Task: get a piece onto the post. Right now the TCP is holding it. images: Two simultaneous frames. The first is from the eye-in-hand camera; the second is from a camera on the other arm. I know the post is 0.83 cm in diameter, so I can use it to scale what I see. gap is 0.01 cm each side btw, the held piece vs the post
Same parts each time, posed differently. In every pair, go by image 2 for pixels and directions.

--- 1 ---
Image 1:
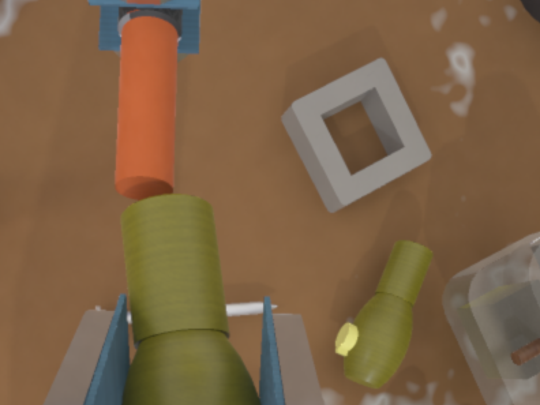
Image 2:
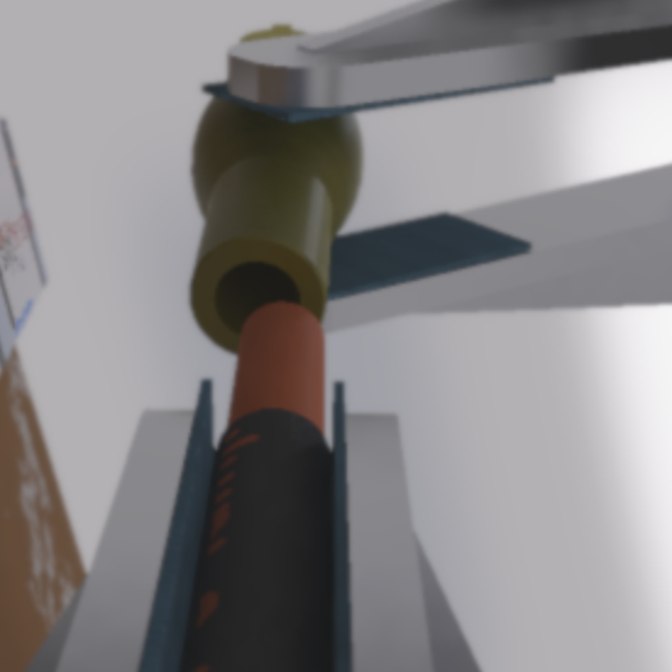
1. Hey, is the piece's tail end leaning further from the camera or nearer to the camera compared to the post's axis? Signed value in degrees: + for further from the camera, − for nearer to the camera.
-8
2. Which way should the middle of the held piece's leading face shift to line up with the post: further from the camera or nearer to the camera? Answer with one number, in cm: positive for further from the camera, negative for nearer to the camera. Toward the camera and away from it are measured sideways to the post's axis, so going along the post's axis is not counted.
0.29
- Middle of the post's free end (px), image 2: (282, 342)
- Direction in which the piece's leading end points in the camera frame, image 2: [-0.04, 0.65, -0.75]

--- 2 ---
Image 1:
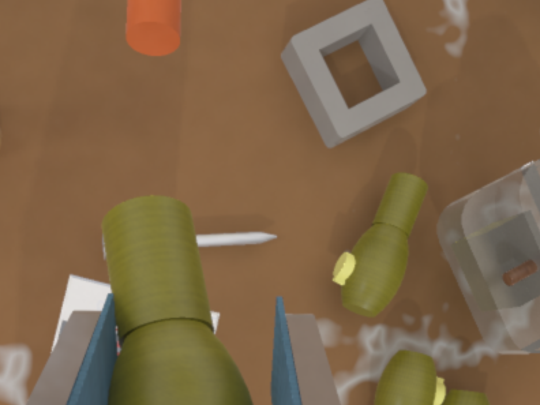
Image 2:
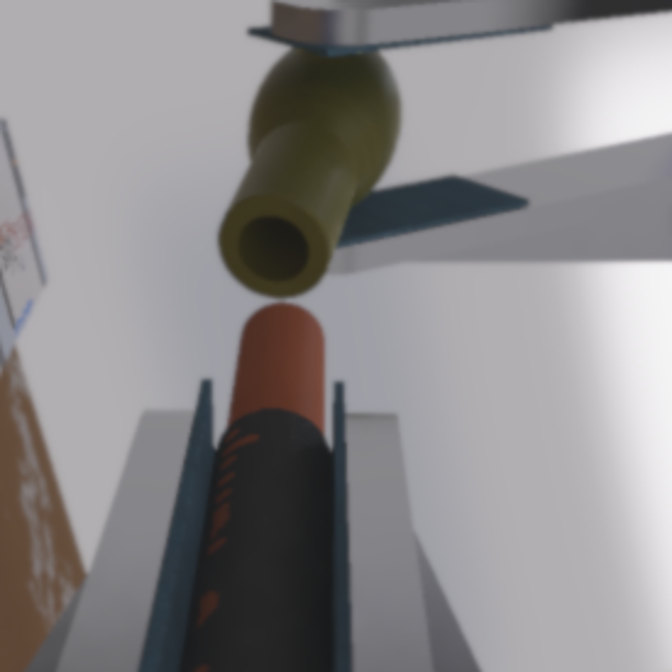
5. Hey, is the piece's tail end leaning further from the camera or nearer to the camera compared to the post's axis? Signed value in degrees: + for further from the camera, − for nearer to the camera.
-12
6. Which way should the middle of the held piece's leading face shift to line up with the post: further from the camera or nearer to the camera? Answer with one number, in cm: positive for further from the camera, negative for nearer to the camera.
-0.03
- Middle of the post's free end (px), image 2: (282, 342)
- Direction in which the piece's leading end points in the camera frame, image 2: [-0.19, 0.68, -0.71]
